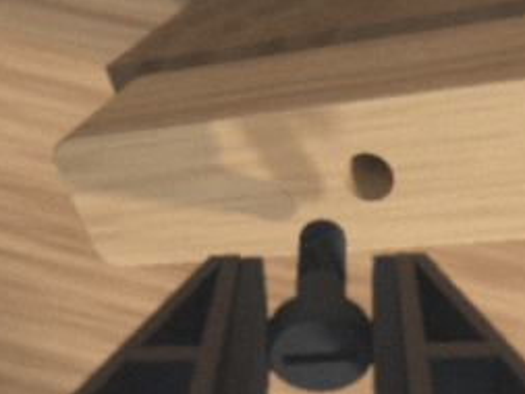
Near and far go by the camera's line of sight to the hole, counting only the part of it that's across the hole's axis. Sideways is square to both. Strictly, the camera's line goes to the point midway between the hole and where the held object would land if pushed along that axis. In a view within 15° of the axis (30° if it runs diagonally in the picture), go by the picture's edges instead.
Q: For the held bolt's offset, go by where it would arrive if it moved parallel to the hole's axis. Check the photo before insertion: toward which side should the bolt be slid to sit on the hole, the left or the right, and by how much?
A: The right, 1 mm
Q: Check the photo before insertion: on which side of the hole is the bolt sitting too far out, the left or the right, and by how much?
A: The left, 1 mm
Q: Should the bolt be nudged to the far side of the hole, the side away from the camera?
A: No
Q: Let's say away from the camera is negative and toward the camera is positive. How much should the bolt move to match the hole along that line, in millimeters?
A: +8 mm
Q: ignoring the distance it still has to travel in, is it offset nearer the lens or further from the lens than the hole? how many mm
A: further from the lens, 8 mm
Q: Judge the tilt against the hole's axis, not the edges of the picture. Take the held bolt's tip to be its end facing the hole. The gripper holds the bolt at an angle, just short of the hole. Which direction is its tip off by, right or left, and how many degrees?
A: Left, 16 degrees
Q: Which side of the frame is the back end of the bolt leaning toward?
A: Right
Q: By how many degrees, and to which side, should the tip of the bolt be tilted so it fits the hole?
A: 16° to the right
